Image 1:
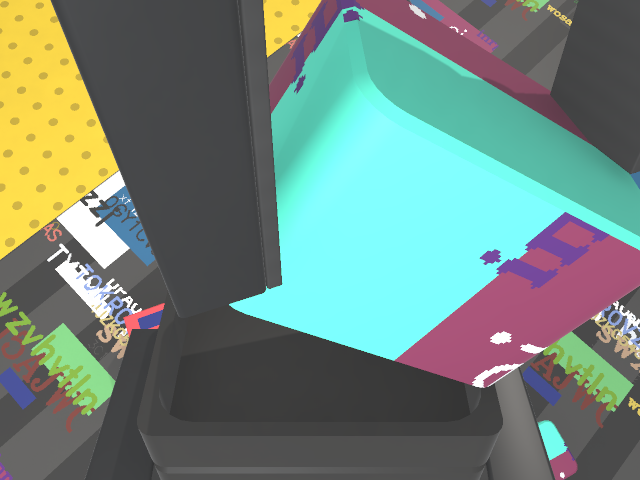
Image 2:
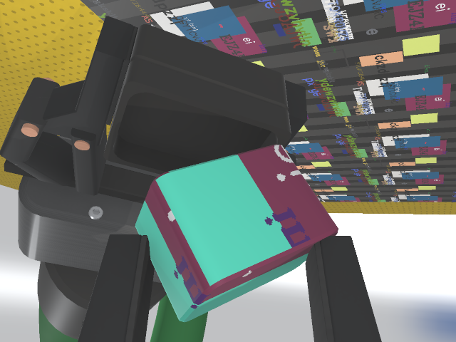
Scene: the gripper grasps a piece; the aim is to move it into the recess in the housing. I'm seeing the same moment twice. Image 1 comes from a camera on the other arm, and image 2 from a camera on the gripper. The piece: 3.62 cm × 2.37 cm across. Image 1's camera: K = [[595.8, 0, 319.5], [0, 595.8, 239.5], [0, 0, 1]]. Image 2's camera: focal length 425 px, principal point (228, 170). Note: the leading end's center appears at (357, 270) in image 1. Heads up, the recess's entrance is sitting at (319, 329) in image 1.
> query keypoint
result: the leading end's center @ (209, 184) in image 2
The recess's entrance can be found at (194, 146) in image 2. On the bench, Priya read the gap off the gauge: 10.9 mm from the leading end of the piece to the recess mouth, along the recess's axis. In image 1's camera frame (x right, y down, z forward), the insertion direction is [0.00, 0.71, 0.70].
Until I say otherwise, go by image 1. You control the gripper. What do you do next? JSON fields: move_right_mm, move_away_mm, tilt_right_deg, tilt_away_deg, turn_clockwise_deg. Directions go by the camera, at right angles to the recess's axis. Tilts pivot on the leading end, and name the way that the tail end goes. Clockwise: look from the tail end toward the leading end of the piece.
{"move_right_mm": -4.4, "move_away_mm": -0.6, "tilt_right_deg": -32, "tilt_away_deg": -2, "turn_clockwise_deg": 3}
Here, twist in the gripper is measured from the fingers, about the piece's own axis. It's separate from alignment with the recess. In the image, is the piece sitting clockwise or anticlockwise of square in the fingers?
clockwise
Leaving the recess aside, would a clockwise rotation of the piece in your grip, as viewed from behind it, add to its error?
Yes
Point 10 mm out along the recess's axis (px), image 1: (319, 278)
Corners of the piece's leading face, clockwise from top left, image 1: (227, 153), (451, 249), (490, 390), (213, 302)
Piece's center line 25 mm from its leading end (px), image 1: (510, 112)
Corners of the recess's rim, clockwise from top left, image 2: (132, 87), (284, 135), (241, 191), (109, 157)
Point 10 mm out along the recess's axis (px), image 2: (192, 177)
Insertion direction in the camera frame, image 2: [0.01, -0.78, 0.63]
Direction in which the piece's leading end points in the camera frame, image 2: [-0.48, -0.79, 0.38]
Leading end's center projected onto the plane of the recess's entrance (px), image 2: (210, 150)
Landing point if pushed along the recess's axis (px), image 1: (353, 327)
